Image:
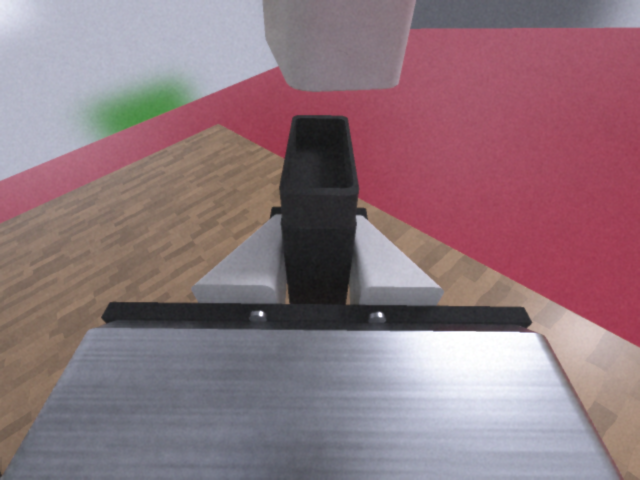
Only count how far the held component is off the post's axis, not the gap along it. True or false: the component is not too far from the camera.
False
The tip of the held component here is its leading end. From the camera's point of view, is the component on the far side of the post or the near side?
The far side
